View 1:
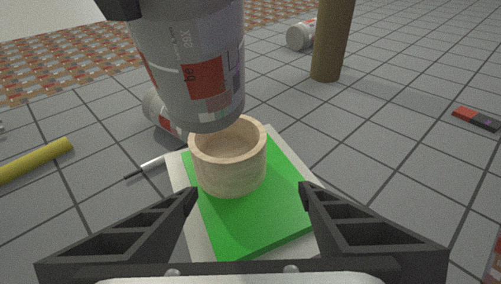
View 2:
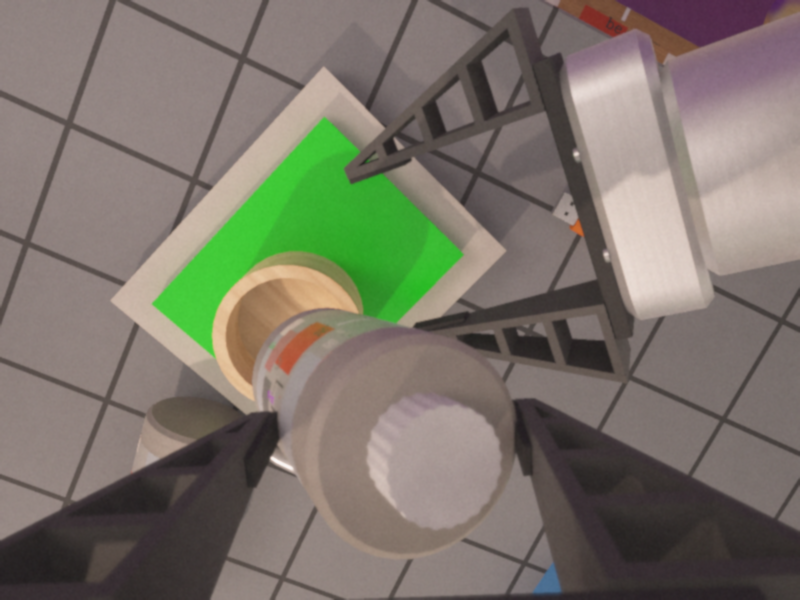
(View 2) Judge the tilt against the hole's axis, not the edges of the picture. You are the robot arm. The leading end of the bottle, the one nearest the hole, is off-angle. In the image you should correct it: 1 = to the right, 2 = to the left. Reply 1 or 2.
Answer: 1

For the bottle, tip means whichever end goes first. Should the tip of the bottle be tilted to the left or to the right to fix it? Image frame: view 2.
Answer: The tip should be tilted to the right.

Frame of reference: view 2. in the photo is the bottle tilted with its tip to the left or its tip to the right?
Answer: left

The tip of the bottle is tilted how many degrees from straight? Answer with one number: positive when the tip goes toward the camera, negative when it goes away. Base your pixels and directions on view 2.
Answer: -14°

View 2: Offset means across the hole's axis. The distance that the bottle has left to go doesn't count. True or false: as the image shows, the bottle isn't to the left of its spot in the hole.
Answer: True

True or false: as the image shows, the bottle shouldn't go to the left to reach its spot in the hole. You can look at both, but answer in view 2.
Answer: False

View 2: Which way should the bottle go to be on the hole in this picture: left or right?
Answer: left
